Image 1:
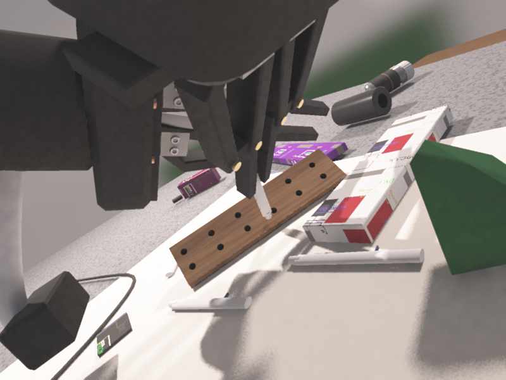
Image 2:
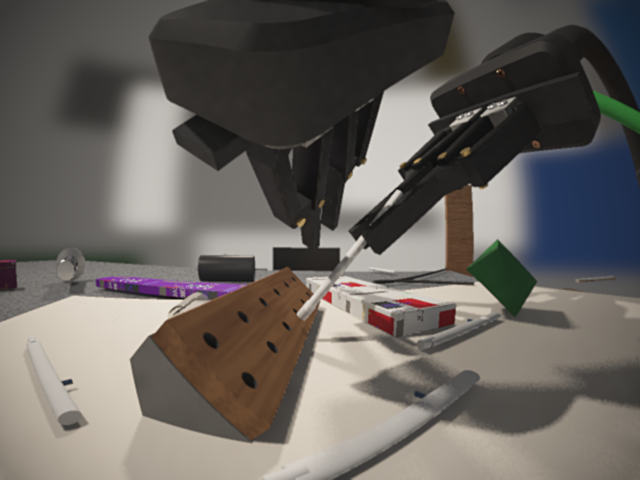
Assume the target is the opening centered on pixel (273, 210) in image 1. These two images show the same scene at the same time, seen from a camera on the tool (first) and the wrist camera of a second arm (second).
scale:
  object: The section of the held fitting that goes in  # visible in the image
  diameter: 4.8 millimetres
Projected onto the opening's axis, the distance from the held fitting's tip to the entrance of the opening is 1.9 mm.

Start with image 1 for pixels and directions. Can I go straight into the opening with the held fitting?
No. Swing the held fitting's rear end 4° right and 6° closer to the camera, pivoting on its tip. Shift the held fitting 4.7 mm right and 4.9 mm farther from the camera. Then slide it straight in.
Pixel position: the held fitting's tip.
(268, 216)
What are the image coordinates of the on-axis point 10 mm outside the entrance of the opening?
(272, 204)
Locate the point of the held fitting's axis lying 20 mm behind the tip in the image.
(262, 202)
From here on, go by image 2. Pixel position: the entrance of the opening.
(296, 312)
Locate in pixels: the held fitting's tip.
(301, 317)
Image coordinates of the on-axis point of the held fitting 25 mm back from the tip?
(336, 274)
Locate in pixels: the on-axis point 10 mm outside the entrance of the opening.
(311, 298)
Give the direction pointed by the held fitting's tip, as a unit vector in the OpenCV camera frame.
[-0.62, 0.78, 0.07]
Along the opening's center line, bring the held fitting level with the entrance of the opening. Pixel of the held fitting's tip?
(298, 319)
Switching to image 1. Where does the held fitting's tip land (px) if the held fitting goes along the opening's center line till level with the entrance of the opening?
(268, 217)
